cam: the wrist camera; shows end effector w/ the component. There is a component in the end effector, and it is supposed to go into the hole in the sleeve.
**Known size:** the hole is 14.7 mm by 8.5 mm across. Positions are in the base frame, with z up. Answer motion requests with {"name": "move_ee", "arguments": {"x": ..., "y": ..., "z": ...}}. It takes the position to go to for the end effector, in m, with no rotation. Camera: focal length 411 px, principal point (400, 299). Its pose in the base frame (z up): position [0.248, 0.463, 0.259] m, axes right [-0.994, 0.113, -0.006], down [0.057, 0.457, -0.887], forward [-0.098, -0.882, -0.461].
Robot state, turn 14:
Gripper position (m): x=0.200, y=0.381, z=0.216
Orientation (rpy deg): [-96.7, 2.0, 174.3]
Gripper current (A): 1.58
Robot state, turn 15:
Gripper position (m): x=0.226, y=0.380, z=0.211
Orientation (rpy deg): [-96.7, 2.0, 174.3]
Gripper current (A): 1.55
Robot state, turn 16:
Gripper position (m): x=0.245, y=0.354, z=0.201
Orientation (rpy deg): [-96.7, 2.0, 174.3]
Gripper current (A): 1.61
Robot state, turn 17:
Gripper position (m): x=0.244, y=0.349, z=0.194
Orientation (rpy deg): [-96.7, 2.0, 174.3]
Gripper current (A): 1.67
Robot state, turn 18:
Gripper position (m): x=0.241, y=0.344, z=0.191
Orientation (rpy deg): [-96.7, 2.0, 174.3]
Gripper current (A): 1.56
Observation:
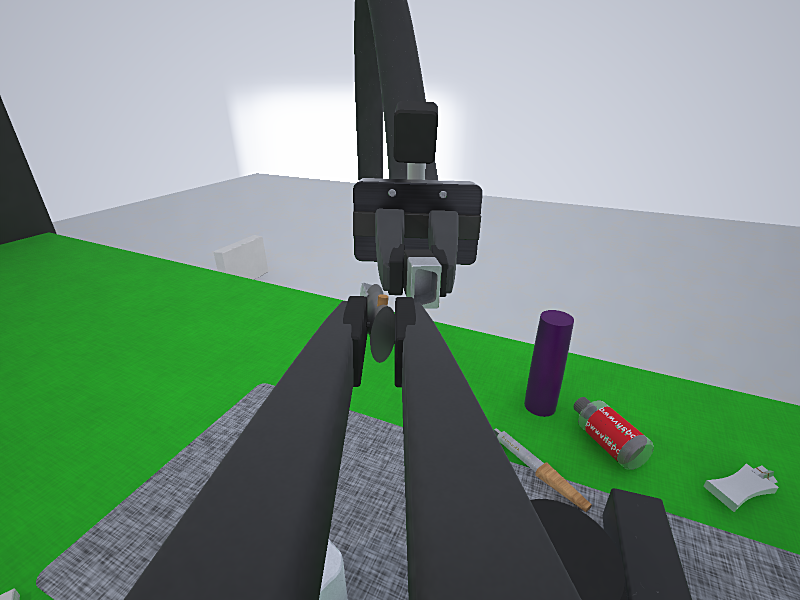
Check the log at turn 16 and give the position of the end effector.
x=0.245, y=0.354, z=0.201
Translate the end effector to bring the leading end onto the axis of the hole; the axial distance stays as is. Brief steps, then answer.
Now at x=0.241, y=0.344, z=0.191
Move by x=-0.022, y=0.000, z=0.003
x: 0.241 - 0.022 = 0.219
y: 0.344 + 0.000 = 0.344
z: 0.191 + 0.003 = 0.194
So: {"name": "move_ee", "arguments": {"x": 0.219, "y": 0.344, "z": 0.194}}
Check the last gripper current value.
1.56 A
